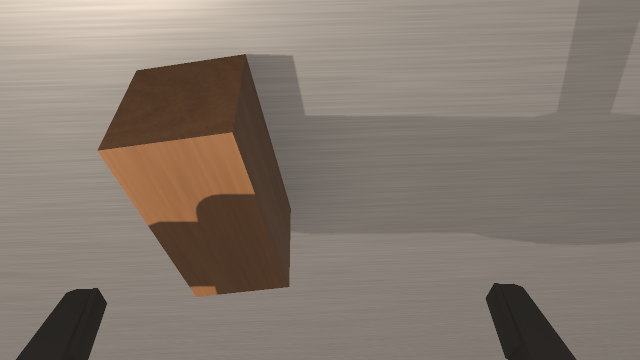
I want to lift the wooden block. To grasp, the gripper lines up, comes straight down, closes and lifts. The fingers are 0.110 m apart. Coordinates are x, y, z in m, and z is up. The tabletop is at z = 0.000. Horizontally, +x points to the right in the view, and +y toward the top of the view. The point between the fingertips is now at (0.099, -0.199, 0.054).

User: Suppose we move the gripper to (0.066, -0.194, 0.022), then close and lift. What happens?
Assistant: It's held firmly, and lifts cleanly.
